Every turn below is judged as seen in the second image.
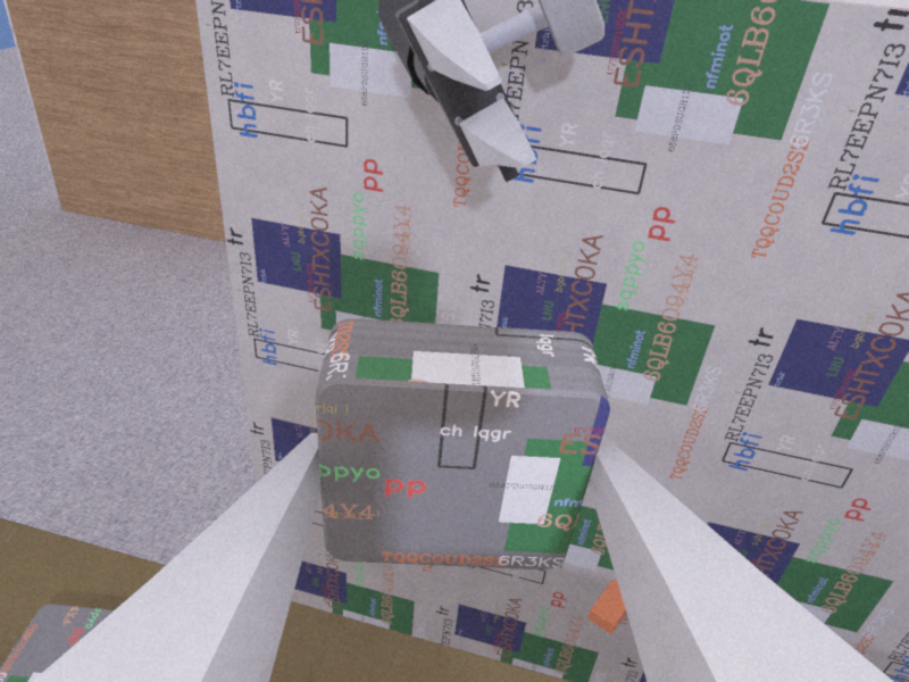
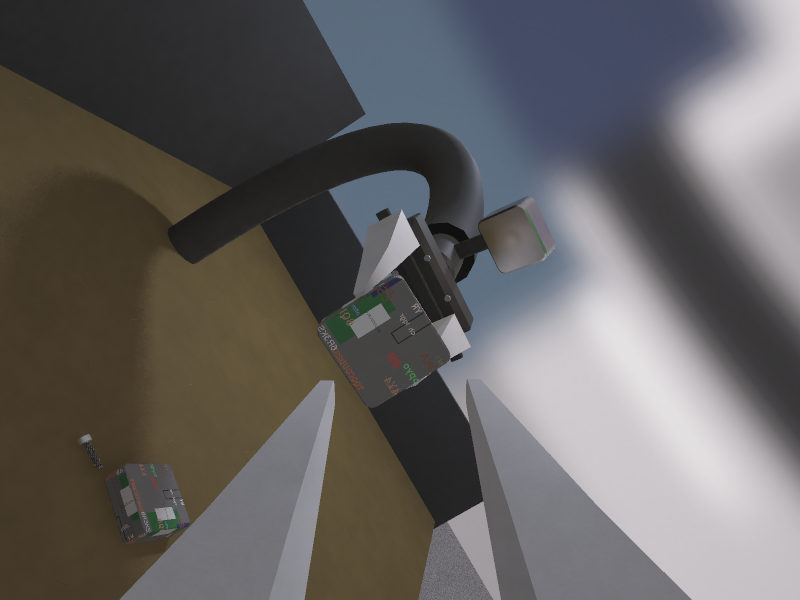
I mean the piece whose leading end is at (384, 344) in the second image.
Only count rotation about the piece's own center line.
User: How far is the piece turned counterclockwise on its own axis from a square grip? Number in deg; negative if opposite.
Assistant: +5
